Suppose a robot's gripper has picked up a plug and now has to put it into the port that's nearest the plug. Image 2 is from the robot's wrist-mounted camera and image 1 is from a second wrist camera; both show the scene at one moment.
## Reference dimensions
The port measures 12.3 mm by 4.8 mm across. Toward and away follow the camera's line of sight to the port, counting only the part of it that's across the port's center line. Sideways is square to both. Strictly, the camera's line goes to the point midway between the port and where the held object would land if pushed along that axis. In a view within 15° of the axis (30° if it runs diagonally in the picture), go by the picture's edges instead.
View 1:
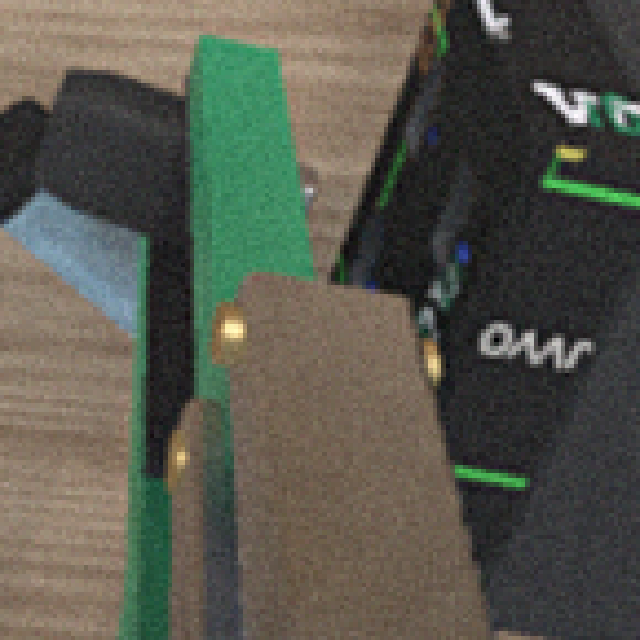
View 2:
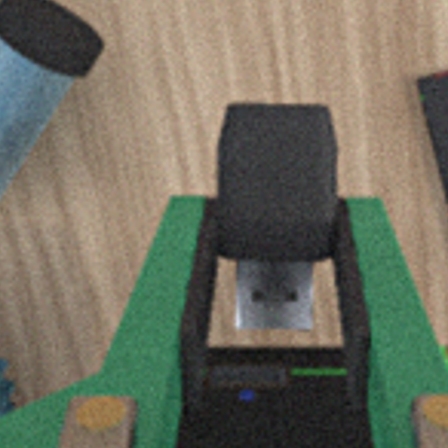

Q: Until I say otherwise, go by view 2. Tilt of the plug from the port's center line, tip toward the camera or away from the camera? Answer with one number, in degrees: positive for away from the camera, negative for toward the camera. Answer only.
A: -10

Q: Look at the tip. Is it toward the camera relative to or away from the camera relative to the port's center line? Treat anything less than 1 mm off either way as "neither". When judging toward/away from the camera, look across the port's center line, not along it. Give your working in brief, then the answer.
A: View 2: tip at (274, 324), port at (248, 376)
View 1: tip at (303, 215), port at (366, 255)
Let g be the gap along the axis, d the offset away from view 2's camera, and s the offset to the right in view 2
s ≈ 4.2 mm
In view 2 it looks 7.9 mm out along the axis: 0.81 g + 0.58 d - 0.01 s = 7.9
In view 1 it looks -3.1 mm across the axis (down is positive): -0.68 d - 0.73 s = -3.1
Solving: g = 9.8 mm, d = 0.1 mm
Answer: neither
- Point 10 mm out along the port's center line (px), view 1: (293, 240)
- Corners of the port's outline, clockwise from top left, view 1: (377, 206), (382, 235), (355, 305), (350, 275)
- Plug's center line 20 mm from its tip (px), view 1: (159, 164)
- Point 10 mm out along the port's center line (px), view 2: (247, 324)
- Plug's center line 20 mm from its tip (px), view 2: (276, 203)
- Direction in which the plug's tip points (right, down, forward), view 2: [-0.02, 0.99, 0.16]
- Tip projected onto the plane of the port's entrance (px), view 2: (273, 376)
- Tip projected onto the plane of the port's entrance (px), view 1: (375, 230)

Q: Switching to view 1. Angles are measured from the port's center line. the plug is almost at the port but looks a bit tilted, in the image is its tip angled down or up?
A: its tip is angled down.
